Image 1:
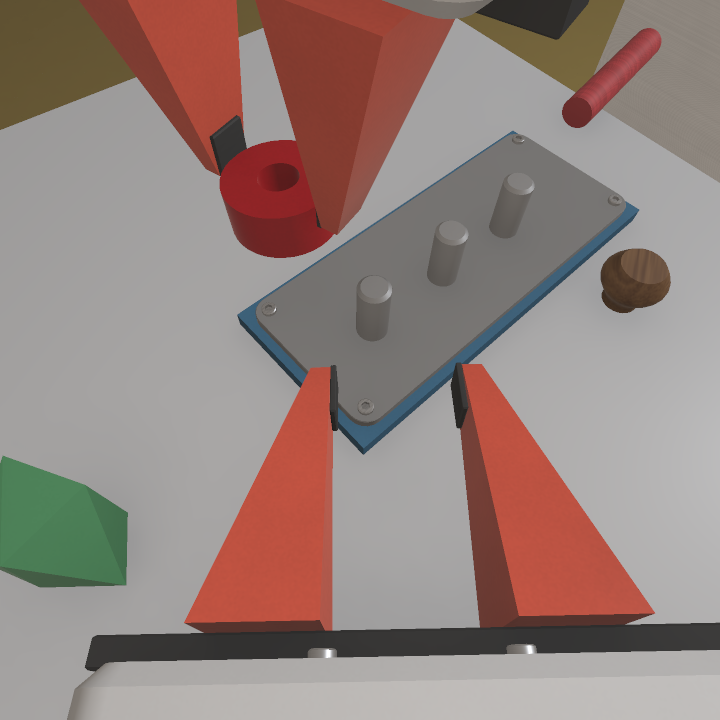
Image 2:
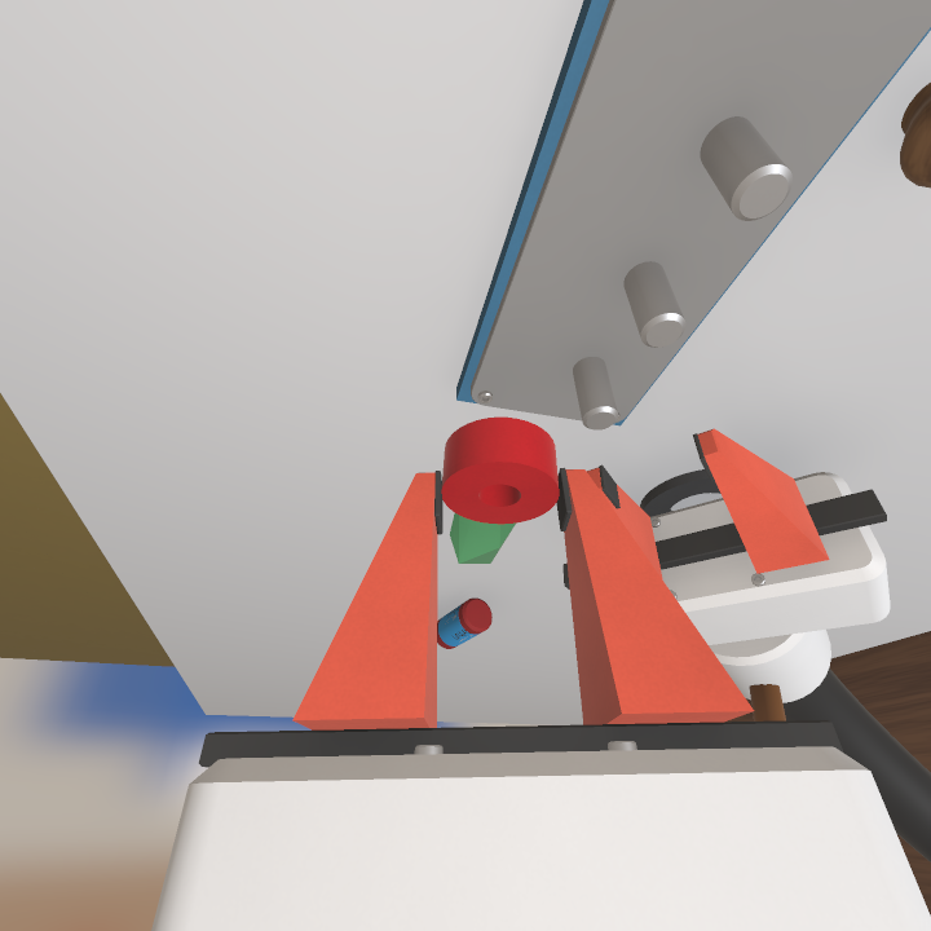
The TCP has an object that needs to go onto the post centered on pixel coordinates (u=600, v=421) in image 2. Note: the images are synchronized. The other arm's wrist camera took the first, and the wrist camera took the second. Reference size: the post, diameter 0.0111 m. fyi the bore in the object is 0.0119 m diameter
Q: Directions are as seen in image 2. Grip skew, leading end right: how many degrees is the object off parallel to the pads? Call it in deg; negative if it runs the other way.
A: +3
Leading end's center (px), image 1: x=286, y=218
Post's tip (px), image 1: x=374, y=286
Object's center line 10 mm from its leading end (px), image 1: x=281, y=191
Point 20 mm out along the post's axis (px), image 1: x=377, y=241
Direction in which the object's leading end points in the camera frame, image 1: [0.03, 0.52, 0.85]
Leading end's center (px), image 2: x=499, y=452
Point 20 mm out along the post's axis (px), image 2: x=612, y=474
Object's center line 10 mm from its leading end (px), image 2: x=499, y=480
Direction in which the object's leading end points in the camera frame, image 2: [0.04, -0.82, 0.58]
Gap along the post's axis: 11 mm
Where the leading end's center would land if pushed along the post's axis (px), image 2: x=497, y=423
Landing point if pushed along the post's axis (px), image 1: x=290, y=243
